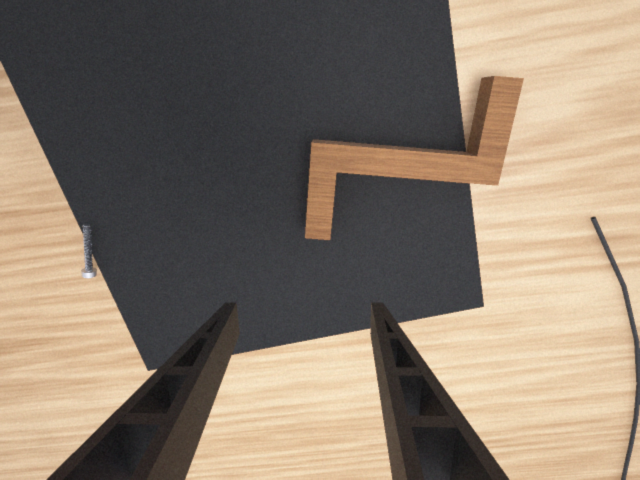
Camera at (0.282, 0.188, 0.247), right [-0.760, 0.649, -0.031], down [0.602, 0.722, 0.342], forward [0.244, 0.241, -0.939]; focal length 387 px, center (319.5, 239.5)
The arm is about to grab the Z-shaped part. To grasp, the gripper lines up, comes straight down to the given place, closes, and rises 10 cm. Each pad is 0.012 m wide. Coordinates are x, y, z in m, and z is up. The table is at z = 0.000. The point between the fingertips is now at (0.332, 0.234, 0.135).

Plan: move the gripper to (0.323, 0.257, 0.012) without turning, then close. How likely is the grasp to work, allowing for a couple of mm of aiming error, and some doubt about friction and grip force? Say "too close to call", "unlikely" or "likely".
unlikely

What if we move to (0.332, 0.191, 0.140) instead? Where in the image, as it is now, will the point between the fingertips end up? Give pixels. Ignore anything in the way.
(205, 227)

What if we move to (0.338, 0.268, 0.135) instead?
(355, 391)
